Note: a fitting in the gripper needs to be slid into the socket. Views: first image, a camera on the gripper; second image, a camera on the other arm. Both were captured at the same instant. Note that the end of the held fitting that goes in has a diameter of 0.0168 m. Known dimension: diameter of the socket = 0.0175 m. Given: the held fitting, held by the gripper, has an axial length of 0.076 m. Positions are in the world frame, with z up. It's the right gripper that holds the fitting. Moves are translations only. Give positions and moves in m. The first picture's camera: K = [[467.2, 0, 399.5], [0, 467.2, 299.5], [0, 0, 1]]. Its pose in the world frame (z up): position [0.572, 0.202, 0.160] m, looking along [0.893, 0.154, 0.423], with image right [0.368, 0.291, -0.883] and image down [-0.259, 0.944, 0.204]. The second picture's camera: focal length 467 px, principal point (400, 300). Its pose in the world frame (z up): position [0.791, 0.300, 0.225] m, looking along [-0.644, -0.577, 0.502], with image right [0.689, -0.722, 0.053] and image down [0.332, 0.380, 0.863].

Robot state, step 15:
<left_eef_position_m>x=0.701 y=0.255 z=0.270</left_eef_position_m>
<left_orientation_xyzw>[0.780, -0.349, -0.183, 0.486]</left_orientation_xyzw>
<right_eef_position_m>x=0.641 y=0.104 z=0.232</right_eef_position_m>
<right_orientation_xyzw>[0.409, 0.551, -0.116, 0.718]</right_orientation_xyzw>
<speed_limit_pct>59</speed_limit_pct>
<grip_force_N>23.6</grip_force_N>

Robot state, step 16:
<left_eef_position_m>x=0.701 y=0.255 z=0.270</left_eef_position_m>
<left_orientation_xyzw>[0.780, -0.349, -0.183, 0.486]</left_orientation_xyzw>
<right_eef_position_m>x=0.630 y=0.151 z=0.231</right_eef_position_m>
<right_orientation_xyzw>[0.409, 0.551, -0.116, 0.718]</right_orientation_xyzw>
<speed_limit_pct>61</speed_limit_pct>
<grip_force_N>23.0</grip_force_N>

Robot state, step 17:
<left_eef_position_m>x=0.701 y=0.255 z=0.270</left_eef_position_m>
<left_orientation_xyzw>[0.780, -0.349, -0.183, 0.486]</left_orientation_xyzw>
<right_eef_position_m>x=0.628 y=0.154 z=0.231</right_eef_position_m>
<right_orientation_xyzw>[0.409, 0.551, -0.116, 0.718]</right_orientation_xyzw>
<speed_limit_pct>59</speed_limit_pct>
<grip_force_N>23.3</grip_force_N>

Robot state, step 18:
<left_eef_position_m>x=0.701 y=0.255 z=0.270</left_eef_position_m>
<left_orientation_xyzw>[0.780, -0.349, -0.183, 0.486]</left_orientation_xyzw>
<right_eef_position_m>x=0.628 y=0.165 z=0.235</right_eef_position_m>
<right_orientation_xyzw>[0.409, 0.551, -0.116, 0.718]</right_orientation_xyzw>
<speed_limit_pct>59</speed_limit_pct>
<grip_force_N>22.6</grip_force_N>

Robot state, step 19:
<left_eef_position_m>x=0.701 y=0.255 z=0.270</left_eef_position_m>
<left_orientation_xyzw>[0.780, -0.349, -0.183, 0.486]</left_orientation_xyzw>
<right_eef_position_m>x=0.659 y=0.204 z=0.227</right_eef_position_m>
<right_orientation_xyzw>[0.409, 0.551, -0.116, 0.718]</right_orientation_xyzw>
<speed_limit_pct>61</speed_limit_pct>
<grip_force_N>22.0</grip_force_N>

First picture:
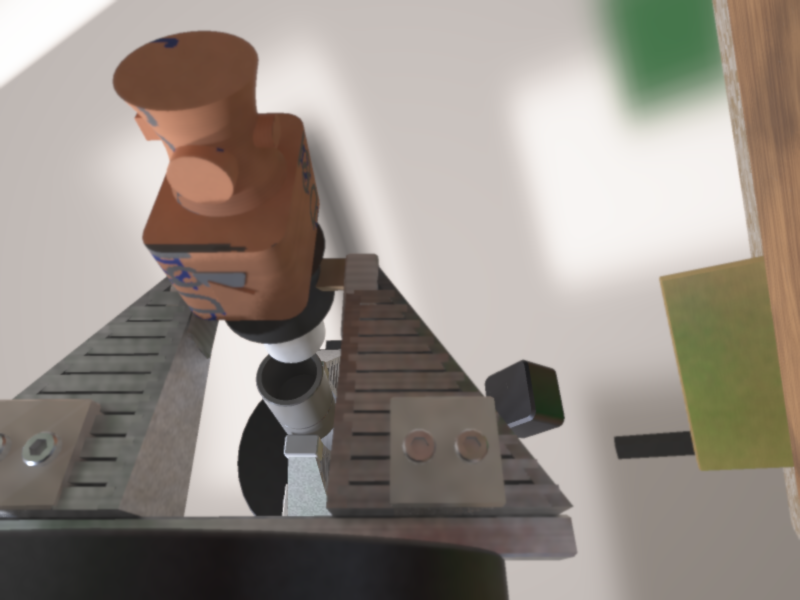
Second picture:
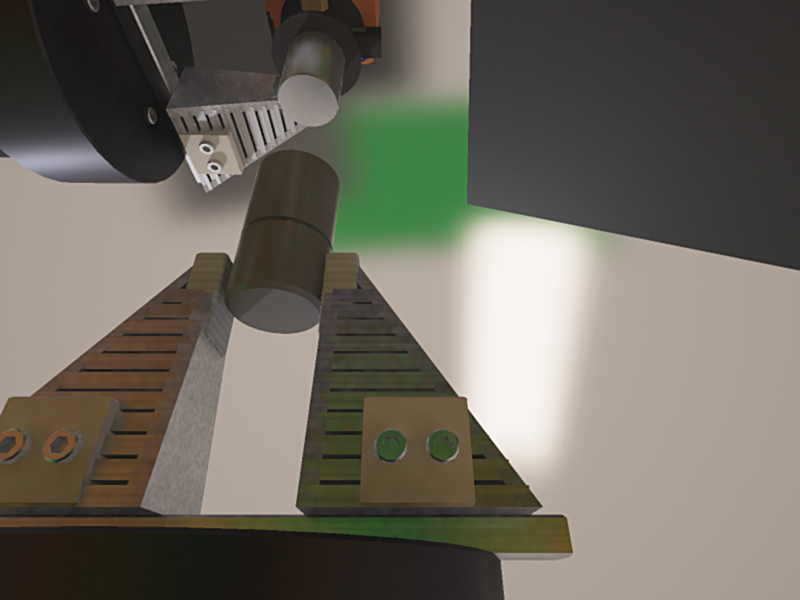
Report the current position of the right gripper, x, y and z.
x=0.659 y=0.204 z=0.227

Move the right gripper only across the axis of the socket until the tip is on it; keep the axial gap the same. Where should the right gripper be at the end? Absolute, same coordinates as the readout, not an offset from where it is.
x=0.656 y=0.202 z=0.233

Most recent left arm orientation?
[0.780, -0.349, -0.183, 0.486]

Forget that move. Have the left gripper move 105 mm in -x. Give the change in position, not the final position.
x=-0.105 y=0.000 z=0.000
